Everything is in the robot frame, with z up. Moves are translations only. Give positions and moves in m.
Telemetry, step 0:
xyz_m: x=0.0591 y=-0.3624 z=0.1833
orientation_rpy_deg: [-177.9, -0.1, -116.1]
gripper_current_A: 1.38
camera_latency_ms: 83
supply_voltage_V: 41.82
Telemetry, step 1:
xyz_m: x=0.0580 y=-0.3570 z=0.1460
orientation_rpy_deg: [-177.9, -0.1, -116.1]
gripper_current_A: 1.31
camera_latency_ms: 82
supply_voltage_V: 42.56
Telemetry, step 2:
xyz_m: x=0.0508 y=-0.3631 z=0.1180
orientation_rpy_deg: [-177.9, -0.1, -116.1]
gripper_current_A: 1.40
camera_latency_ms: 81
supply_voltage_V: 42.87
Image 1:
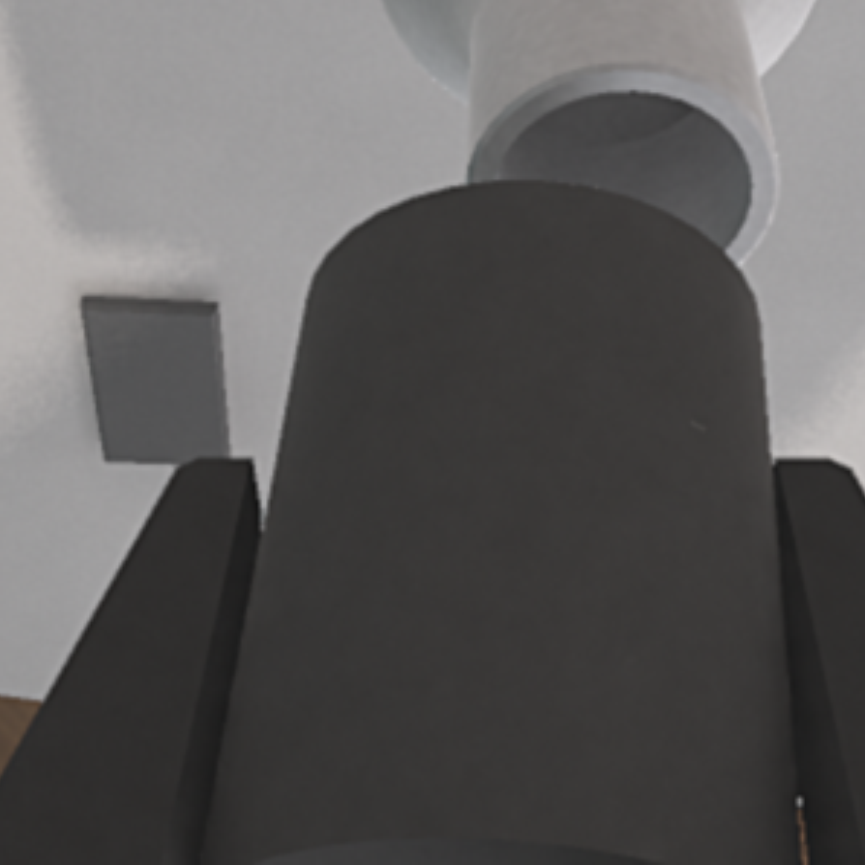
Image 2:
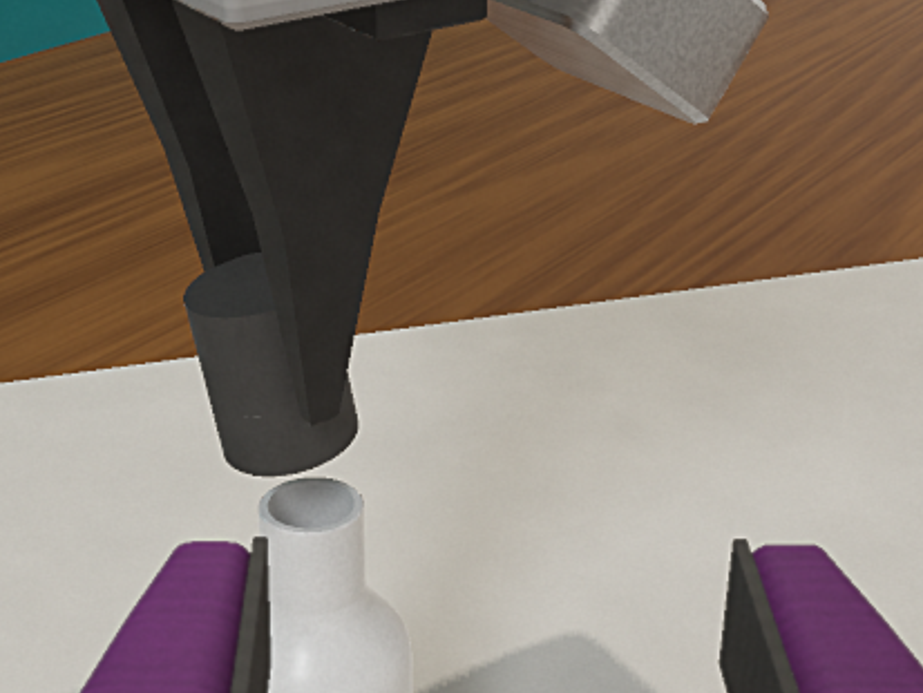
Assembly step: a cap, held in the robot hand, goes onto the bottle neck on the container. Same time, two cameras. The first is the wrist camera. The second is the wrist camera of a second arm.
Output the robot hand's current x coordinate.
0.0508
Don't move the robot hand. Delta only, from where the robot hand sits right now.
x=0.0000 y=0.0000 z=0.0000
